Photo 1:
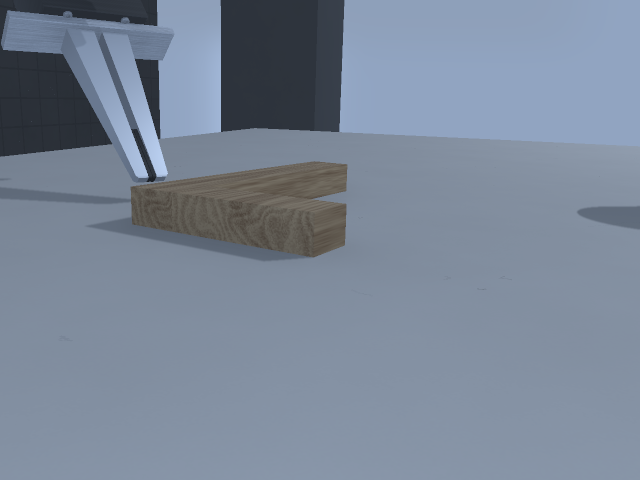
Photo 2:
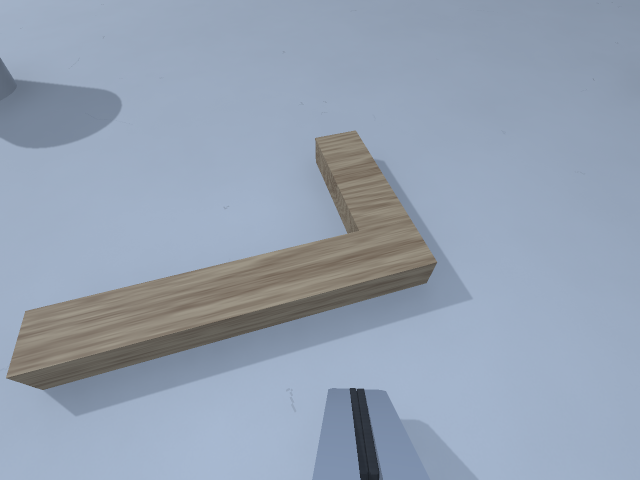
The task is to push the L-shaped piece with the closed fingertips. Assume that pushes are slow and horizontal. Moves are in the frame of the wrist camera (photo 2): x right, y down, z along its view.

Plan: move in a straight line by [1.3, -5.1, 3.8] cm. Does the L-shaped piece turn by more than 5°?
Yes.
